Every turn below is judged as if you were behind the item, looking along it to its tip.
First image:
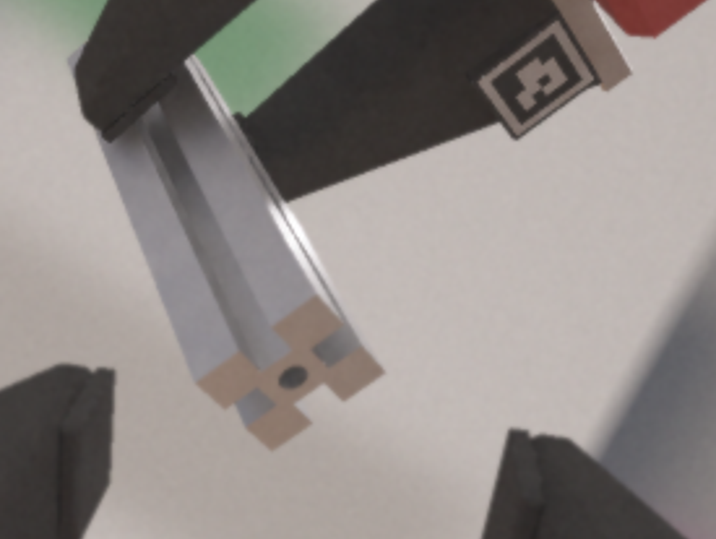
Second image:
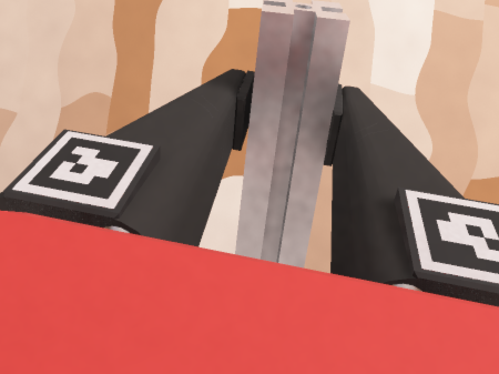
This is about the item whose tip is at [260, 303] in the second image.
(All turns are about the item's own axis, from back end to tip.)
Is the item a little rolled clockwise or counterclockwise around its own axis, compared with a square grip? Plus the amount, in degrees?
5 degrees counterclockwise
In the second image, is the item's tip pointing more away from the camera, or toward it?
Away
